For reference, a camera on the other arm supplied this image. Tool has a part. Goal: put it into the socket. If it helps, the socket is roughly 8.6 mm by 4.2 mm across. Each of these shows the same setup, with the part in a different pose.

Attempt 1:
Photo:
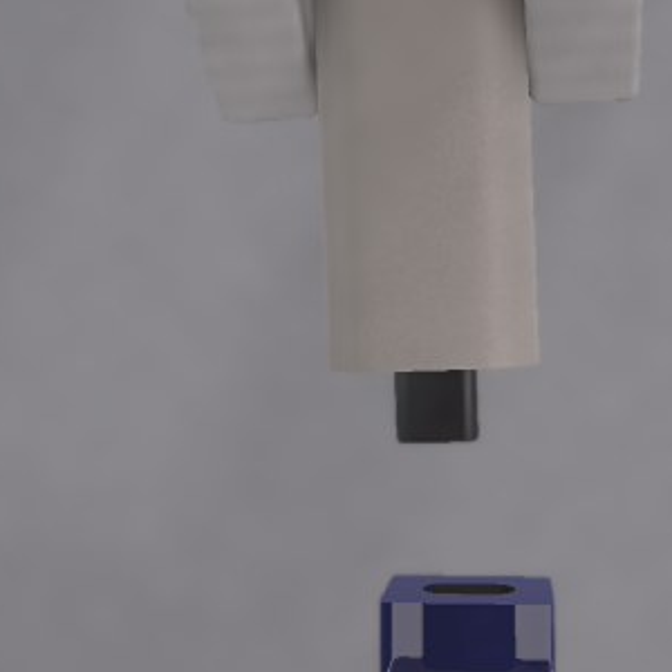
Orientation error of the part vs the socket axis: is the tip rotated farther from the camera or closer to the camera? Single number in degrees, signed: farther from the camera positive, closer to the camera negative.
+2
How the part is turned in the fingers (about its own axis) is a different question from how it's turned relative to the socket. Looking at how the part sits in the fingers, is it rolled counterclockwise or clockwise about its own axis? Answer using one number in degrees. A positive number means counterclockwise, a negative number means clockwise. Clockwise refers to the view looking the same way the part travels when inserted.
+2
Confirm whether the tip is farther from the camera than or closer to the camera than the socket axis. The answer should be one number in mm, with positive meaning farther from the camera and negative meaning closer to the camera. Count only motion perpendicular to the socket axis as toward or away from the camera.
-2.6
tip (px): (437, 441)
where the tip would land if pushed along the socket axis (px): (438, 595)

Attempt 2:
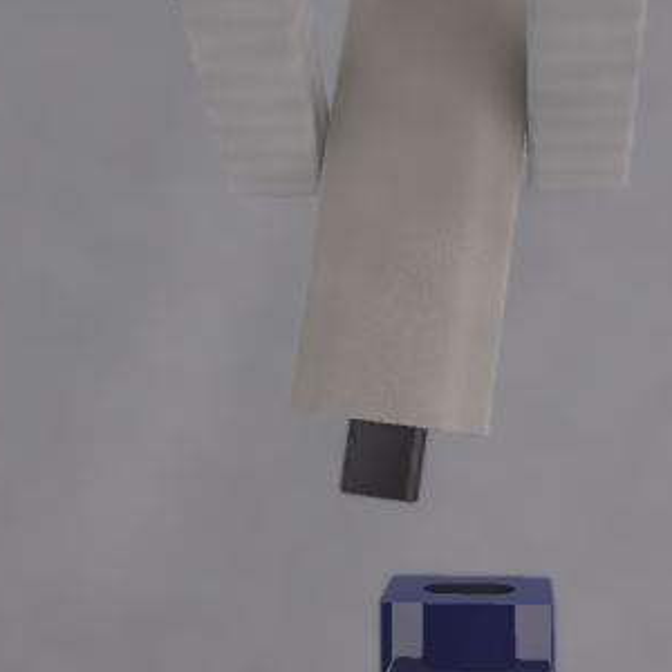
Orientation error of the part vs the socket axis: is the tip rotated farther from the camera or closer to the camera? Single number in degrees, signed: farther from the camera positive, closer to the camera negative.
-5
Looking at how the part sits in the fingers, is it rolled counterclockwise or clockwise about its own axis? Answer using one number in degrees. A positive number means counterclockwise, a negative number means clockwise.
0
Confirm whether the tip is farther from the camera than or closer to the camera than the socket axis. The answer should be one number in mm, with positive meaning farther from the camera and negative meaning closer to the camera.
+0.7
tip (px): (378, 497)
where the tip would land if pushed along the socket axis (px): (378, 587)

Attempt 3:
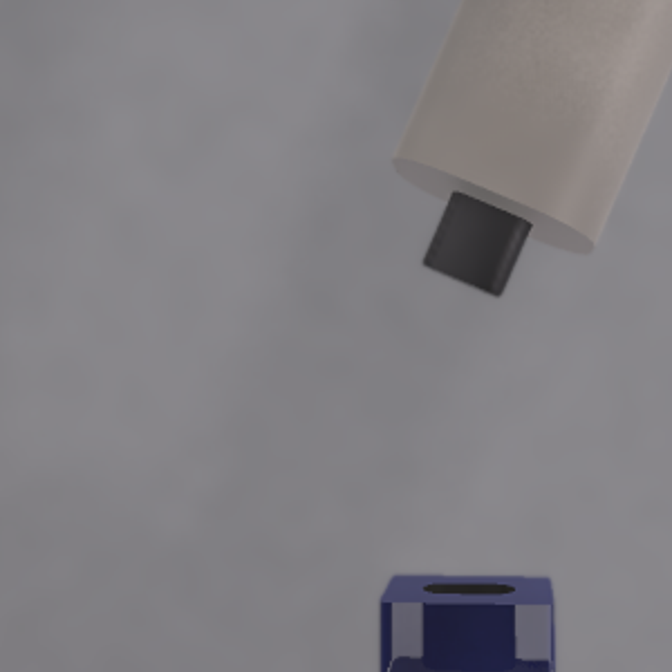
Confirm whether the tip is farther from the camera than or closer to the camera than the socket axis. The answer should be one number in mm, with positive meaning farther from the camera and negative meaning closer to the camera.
-7.4
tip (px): (460, 281)
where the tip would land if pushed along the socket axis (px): (462, 609)

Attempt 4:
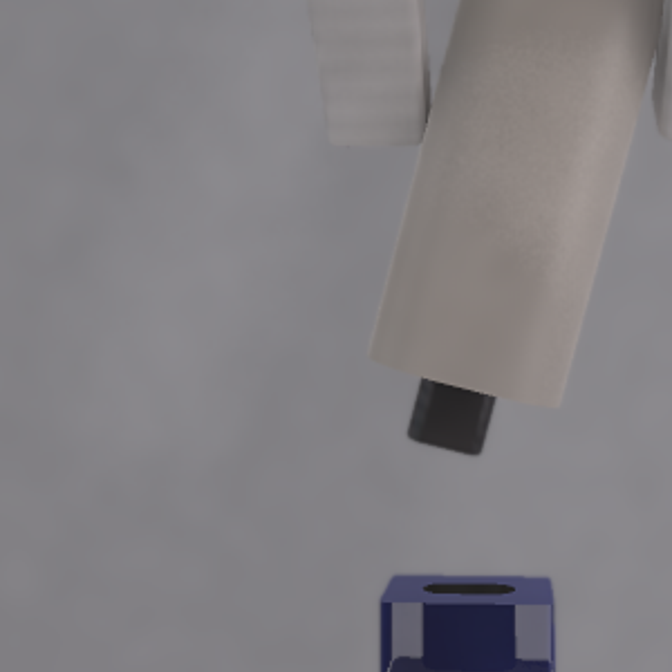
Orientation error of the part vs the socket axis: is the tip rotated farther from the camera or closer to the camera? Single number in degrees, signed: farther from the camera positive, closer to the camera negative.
+5
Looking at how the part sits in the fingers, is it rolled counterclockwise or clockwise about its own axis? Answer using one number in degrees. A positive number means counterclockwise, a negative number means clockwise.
+8
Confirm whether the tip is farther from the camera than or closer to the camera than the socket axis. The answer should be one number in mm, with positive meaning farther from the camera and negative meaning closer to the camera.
+3.3
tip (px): (443, 446)
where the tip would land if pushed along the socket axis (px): (444, 580)

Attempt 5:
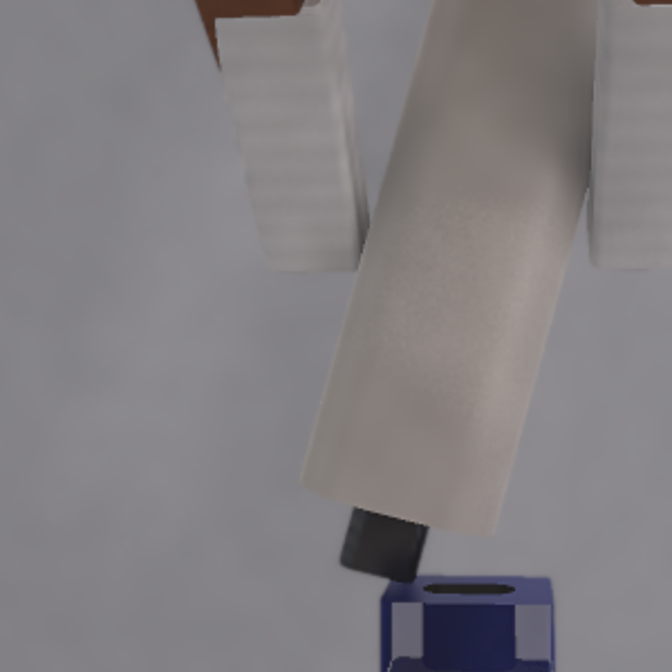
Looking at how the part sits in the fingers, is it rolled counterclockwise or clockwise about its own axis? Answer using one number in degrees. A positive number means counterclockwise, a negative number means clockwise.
+11
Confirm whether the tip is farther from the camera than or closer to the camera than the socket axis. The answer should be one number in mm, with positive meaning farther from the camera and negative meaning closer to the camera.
+1.9
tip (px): (376, 572)
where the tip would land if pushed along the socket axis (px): (376, 584)

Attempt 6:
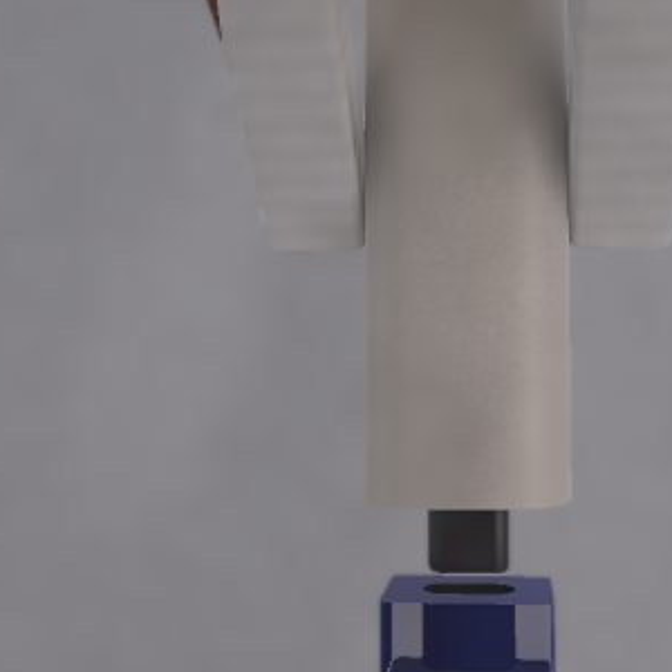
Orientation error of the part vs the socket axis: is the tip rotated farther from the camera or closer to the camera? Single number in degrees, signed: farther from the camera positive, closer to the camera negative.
0
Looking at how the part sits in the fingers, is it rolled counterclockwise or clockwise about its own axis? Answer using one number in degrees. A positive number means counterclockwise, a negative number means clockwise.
0
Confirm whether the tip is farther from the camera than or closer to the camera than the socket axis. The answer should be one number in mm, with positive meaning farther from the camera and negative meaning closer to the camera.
0.0
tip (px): (468, 569)
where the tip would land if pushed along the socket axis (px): (468, 588)

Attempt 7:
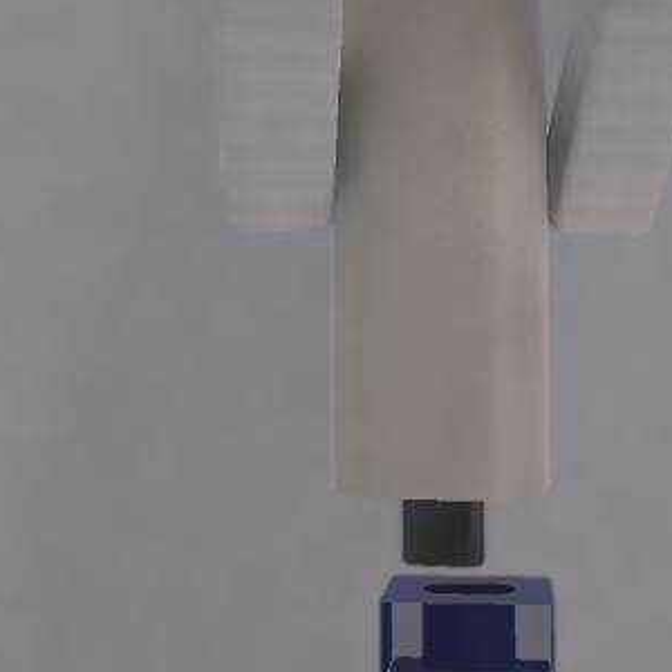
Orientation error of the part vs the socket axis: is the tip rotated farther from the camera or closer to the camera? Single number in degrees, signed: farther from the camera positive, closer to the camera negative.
0
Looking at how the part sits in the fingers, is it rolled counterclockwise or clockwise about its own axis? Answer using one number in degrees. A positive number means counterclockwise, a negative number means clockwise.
-21
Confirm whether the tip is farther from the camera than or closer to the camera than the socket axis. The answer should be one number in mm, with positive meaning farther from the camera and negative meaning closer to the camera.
-3.2
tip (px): (443, 563)
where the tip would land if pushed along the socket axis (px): (443, 597)

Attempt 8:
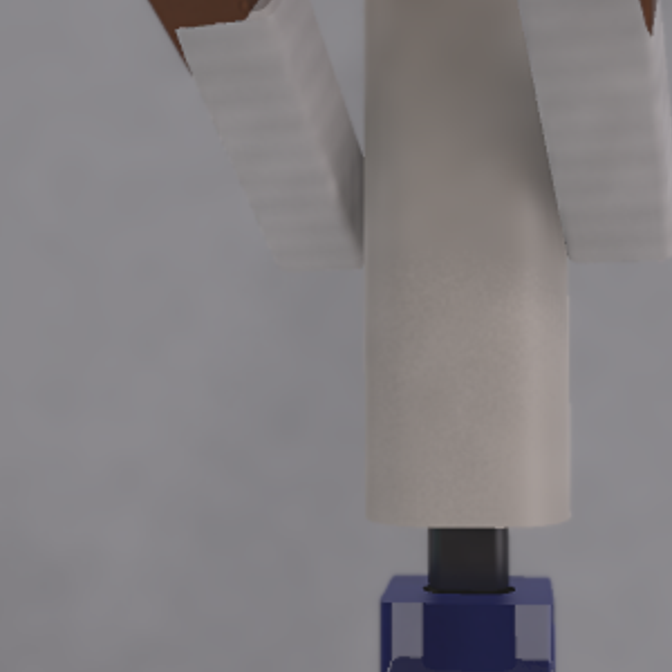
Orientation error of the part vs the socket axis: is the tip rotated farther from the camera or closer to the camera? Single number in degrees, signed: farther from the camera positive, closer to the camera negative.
0
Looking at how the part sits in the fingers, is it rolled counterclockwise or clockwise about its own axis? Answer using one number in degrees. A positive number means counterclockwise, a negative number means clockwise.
+14
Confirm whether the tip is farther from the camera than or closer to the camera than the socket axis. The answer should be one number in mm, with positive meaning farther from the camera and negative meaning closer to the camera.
+0.1
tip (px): (468, 586)
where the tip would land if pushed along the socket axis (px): (468, 588)
